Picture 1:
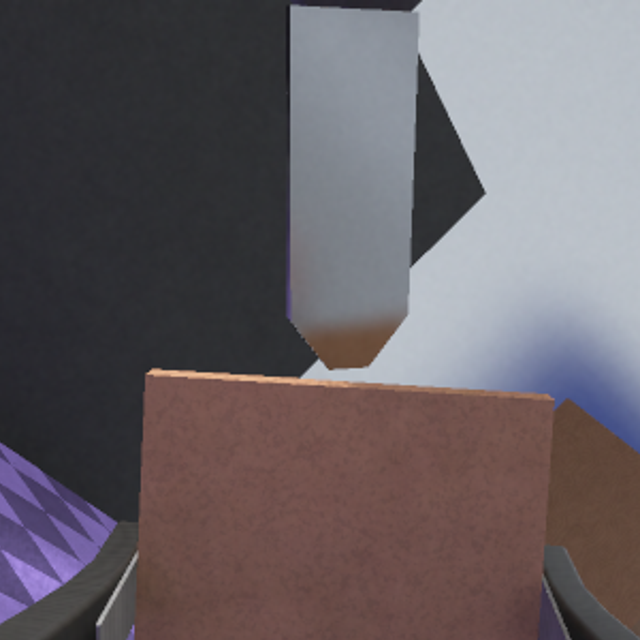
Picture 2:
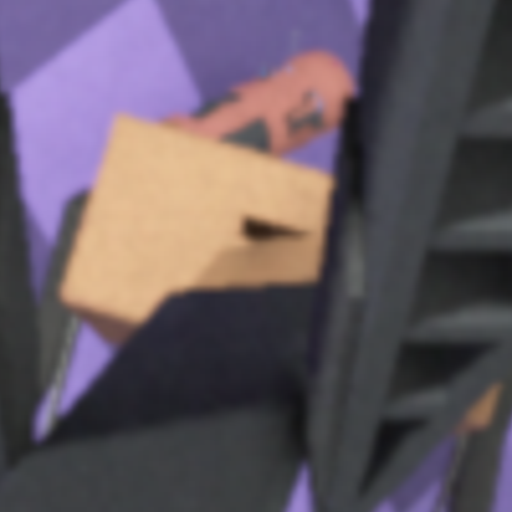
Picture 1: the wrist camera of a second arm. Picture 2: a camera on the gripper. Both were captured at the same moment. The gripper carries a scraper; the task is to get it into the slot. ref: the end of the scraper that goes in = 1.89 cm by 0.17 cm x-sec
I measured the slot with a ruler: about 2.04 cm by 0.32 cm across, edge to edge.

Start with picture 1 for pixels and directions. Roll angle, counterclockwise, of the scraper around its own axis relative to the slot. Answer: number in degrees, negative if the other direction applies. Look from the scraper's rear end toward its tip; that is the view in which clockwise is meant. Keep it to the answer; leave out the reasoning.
21

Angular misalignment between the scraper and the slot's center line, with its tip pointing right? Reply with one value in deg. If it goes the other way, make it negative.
2

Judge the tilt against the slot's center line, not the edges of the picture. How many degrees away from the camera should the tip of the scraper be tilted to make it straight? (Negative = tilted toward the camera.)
-18°

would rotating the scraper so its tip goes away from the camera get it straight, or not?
no

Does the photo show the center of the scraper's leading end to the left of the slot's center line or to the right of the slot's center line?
Left

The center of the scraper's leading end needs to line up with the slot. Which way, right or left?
Right

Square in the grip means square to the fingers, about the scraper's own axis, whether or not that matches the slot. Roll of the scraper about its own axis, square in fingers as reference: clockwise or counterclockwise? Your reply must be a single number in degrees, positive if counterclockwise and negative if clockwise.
6
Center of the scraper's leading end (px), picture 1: (348, 368)
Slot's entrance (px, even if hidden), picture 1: (359, 387)
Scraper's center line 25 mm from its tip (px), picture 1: (350, 200)
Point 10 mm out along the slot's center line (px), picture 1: (363, 321)
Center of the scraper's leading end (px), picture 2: (302, 240)
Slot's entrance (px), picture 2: (316, 247)
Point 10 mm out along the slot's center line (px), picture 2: (319, 236)
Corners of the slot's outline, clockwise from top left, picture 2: (244, 213), (395, 257), (388, 281), (237, 236)
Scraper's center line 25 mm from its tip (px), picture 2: (280, 276)
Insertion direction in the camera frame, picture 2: [0.07, -0.01, 1.00]
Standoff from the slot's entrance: 3 mm
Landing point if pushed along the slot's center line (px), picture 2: (302, 242)
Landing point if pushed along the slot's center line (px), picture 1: (346, 386)
